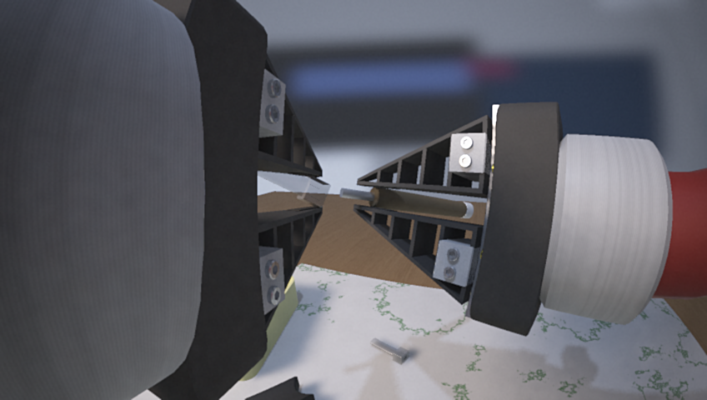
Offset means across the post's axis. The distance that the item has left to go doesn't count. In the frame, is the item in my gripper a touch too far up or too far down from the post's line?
down

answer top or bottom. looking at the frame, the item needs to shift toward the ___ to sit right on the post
top

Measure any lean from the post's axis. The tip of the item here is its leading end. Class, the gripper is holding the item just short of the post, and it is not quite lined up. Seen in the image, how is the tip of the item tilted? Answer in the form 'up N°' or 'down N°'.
down 17°

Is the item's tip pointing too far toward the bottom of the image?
Yes
